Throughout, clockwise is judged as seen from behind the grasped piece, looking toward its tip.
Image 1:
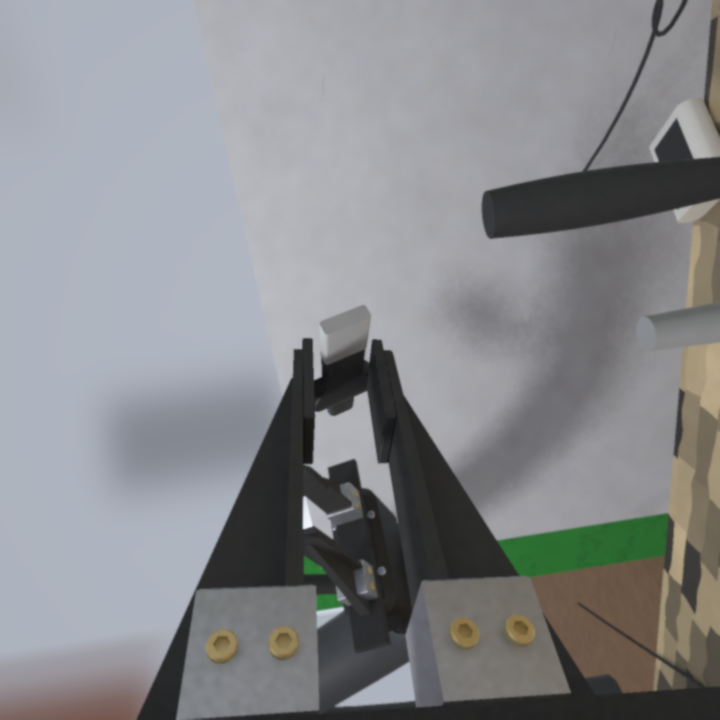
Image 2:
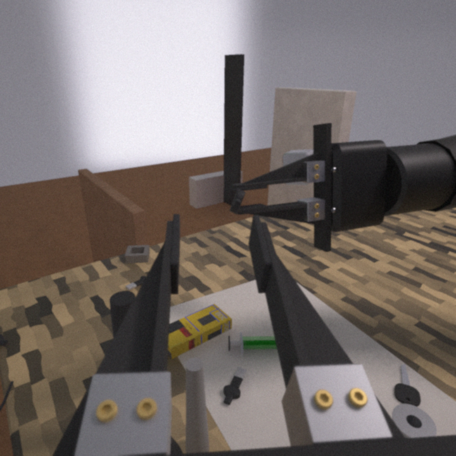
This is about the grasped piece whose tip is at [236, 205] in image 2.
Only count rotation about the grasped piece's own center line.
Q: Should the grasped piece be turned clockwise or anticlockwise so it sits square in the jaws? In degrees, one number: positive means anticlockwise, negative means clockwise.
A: -24

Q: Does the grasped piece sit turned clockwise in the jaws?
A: no
